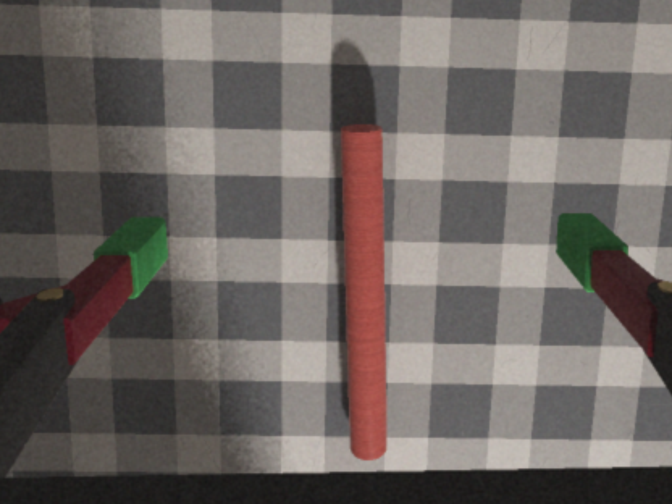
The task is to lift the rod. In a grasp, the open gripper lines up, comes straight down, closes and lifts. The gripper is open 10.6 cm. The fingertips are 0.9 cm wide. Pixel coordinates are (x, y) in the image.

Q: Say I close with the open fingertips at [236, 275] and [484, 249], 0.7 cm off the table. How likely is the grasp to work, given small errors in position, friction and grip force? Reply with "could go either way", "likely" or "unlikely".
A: likely
